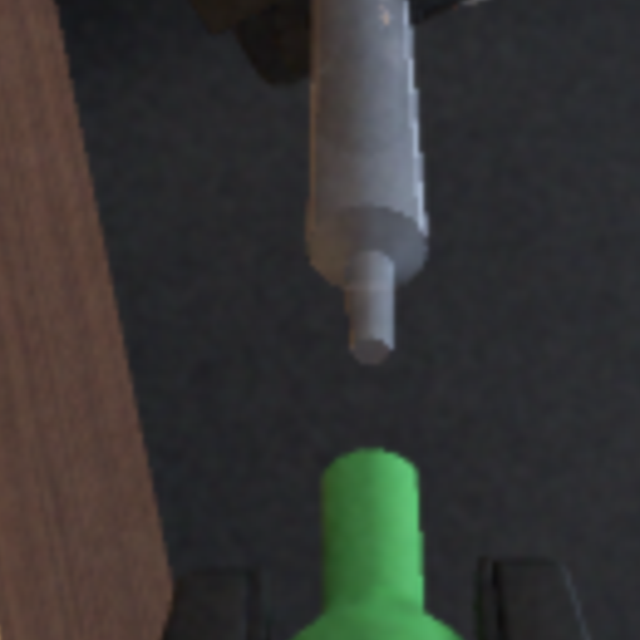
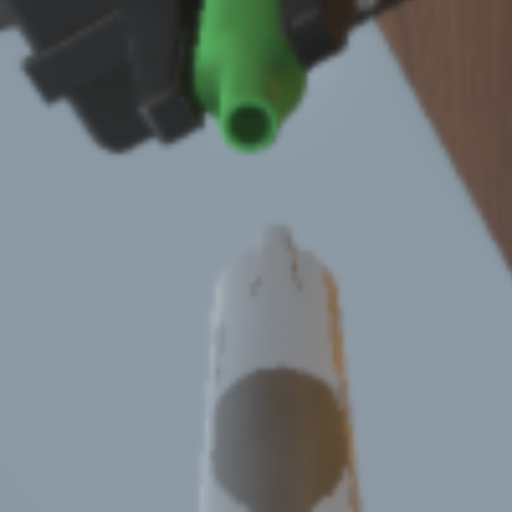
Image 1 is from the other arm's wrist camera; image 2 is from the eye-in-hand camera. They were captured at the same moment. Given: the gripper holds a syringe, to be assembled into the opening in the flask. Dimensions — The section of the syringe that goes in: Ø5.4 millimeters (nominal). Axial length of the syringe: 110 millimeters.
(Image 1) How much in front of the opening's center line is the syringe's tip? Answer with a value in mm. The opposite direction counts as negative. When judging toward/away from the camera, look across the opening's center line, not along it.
-7.7
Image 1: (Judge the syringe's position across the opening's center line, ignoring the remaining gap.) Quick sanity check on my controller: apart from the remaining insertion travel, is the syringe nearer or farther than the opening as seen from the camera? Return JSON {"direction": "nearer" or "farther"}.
{"direction": "farther"}
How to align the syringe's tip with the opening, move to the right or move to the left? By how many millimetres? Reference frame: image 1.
0.4 mm left
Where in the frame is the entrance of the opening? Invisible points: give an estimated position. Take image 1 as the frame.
[369, 476]
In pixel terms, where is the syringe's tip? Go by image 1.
[370, 351]
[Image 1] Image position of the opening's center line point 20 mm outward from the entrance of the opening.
[365, 321]
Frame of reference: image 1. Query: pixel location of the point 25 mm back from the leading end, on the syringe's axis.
[366, 202]
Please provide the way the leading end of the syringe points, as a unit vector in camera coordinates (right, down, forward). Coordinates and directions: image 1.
[0.03, 0.68, -0.73]
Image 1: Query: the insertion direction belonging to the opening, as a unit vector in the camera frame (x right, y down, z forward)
[0.03, 0.68, -0.73]
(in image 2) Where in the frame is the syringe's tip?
[275, 239]
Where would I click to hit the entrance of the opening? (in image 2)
[249, 125]
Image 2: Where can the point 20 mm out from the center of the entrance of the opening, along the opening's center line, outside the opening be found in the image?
[247, 180]
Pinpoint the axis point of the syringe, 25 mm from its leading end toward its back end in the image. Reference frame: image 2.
[277, 336]
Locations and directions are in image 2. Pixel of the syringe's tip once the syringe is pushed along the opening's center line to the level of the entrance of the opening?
[274, 171]
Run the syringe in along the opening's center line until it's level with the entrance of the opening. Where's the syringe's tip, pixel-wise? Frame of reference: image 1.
[375, 524]
